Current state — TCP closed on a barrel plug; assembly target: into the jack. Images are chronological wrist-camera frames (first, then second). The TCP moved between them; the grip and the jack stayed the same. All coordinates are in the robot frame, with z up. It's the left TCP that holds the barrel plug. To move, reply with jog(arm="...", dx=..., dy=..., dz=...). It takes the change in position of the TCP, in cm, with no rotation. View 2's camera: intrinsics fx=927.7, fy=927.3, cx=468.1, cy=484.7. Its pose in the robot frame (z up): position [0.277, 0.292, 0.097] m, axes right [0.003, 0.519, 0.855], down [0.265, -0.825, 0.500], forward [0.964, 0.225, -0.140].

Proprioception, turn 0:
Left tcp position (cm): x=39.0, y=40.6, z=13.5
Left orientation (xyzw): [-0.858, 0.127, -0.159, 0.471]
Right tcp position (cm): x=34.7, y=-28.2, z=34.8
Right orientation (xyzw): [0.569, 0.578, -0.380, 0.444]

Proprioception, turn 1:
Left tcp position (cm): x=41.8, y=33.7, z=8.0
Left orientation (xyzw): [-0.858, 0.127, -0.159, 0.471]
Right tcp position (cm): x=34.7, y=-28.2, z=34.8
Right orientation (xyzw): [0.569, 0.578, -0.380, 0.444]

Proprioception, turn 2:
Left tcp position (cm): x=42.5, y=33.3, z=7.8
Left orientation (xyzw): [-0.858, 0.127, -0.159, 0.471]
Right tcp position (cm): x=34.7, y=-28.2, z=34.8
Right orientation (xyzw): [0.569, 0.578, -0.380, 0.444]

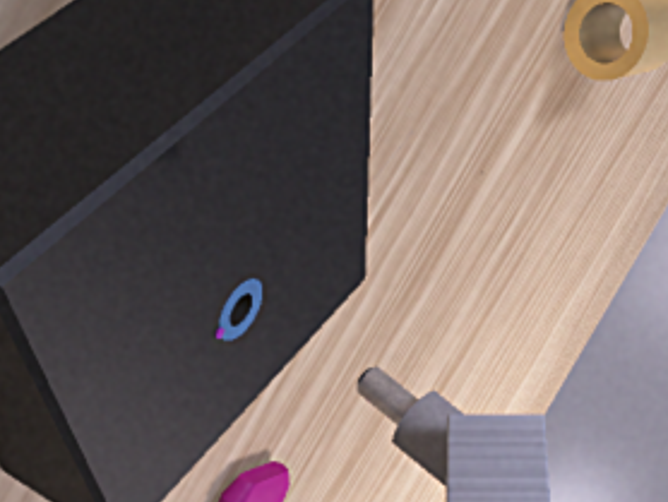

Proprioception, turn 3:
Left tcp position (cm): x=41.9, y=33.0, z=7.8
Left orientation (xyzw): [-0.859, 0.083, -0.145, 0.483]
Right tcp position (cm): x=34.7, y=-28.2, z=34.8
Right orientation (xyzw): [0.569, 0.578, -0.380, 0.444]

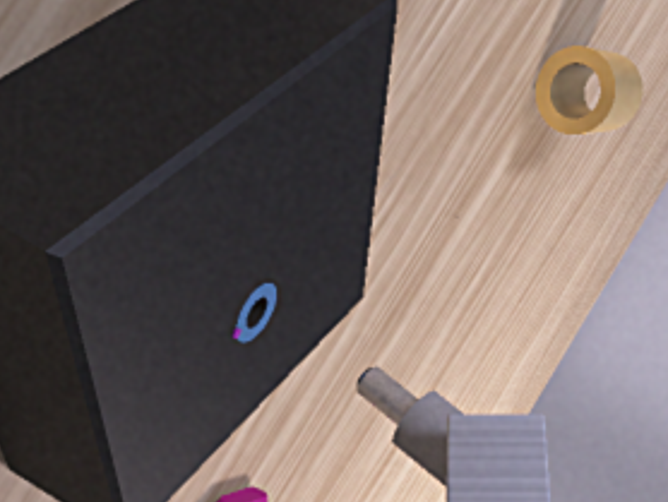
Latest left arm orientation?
[-0.859, 0.083, -0.145, 0.483]

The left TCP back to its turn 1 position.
jog(arm="left", dx=-0.1, dy=0.7, dz=0.2)

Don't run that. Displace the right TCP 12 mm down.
jog(arm="right", dx=0.0, dy=0.0, dz=-1.2)
